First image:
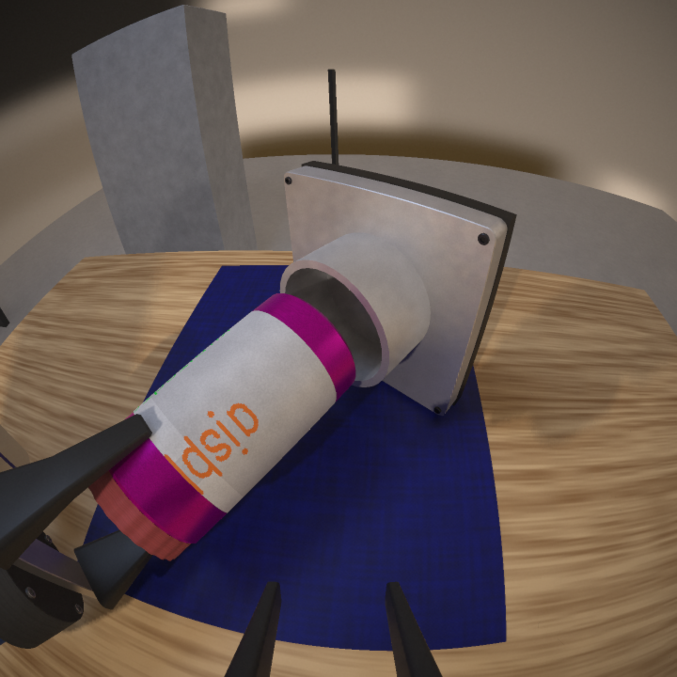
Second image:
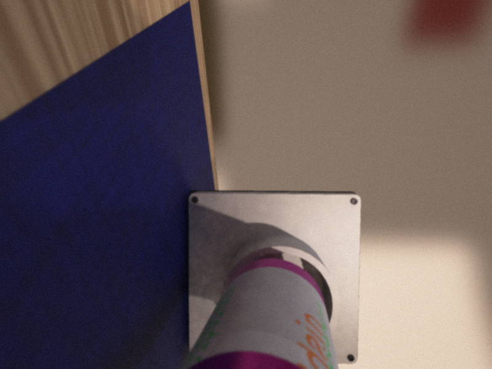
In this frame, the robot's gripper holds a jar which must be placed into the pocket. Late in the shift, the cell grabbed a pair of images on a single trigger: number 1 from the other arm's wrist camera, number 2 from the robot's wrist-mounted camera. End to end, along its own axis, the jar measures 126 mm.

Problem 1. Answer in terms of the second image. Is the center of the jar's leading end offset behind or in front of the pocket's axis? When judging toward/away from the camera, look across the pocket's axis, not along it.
In front
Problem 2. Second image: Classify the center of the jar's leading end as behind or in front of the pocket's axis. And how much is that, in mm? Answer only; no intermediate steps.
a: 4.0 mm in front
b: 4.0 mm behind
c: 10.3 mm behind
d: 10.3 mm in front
a
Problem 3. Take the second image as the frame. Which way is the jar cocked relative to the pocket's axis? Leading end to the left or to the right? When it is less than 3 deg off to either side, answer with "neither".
Right
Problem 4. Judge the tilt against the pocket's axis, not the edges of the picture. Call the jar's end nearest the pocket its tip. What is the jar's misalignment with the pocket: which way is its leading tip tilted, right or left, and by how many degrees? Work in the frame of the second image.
Right, 6 degrees
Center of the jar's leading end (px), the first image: [311, 340]
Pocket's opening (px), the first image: [329, 327]
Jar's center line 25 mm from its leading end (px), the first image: [277, 371]
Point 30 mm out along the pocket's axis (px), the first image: [287, 359]
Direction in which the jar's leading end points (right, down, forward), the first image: [0.64, -0.61, 0.47]
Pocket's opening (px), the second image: [279, 305]
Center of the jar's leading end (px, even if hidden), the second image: [273, 306]
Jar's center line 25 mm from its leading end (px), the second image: [270, 329]
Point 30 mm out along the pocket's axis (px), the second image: [281, 329]
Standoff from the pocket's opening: 10.1 mm
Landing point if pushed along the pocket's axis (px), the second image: [273, 299]
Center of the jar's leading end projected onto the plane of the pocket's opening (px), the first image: [324, 330]
